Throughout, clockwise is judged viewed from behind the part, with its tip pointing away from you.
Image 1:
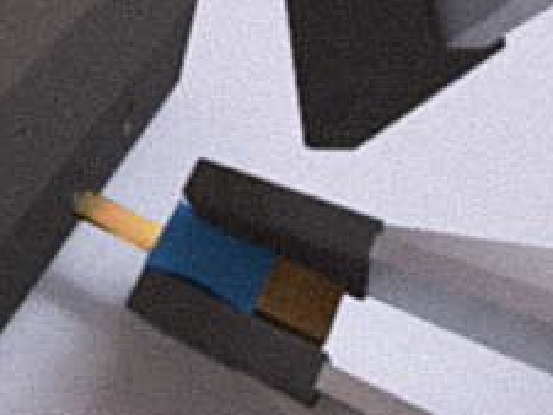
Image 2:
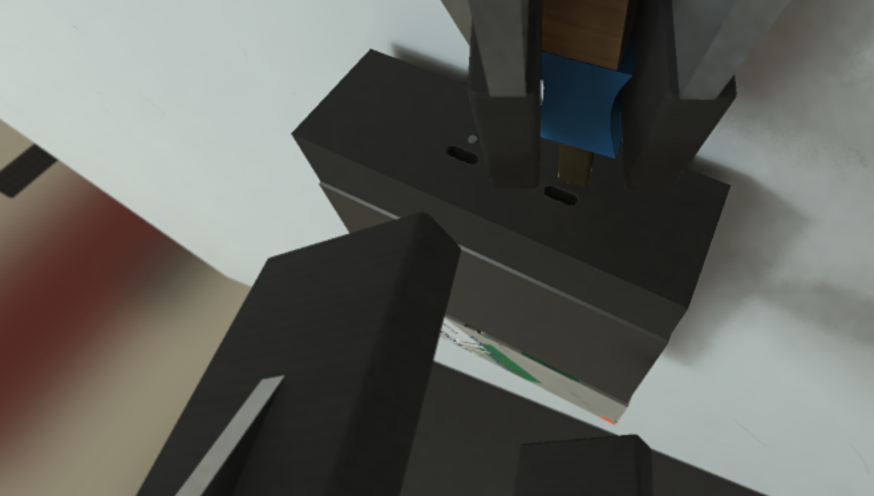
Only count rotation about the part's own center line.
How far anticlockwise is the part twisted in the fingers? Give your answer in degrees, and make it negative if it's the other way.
-19
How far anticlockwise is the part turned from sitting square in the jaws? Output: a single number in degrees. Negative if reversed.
-19
